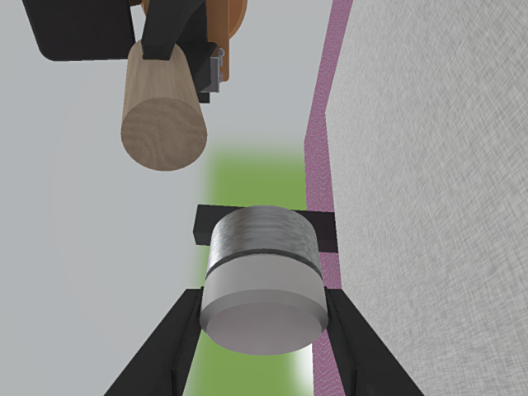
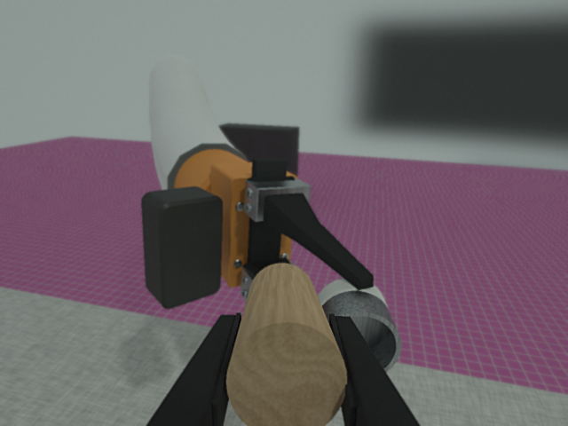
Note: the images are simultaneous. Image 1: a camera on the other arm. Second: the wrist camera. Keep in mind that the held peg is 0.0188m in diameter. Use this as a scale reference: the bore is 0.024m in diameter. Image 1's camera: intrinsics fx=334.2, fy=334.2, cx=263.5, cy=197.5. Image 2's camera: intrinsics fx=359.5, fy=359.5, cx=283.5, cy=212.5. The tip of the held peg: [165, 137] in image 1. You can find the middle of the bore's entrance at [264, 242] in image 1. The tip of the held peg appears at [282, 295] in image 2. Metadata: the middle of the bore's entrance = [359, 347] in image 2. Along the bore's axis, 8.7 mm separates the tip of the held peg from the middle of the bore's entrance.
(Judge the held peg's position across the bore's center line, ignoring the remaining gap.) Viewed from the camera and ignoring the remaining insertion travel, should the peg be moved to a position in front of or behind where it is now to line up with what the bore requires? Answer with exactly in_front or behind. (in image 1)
behind

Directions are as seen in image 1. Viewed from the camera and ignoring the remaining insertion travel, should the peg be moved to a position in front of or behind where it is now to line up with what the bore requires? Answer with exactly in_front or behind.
behind

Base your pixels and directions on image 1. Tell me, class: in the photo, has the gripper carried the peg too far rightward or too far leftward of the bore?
It has carried it too far leftward.

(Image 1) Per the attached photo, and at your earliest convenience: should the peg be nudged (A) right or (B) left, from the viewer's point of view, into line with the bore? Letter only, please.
A
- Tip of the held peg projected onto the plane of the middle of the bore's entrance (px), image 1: [156, 160]
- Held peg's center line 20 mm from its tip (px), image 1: [161, 100]
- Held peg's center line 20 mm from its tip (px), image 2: [283, 320]

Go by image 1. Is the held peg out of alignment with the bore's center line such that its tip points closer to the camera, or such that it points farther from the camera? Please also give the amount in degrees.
5.1 deg closer

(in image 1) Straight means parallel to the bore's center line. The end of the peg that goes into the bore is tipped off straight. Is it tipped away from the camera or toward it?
toward
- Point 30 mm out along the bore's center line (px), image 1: [264, 171]
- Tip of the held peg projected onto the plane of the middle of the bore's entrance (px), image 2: [283, 280]

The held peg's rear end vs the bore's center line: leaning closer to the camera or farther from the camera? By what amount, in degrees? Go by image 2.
14.7 deg closer

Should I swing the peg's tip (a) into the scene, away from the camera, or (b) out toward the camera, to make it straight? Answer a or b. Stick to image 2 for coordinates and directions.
b

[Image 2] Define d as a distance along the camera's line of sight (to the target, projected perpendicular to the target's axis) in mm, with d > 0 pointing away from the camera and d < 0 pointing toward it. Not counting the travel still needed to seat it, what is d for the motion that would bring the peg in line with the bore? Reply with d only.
27.2

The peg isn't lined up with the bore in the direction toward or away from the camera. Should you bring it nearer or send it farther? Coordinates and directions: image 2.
Farther
